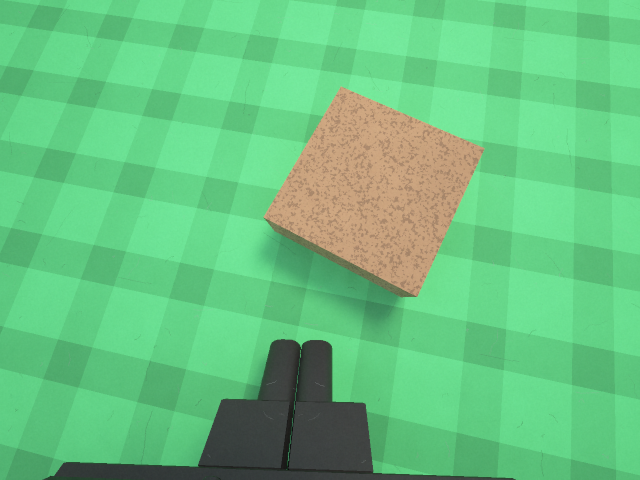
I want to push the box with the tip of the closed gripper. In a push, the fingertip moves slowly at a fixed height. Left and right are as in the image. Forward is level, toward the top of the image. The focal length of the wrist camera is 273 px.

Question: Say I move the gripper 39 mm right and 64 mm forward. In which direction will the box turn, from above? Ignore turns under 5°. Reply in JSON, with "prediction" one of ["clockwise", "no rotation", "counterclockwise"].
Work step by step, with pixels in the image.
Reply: The push goes from (301, 344) to (383, 206).
In the image, it goes mostly up.
The center of mass is at (371, 193).
The push's line passes right of the center of mass.
Pushing up, right of the center of mass, turns it counterclockwise.
Answer: {"prediction": "counterclockwise"}
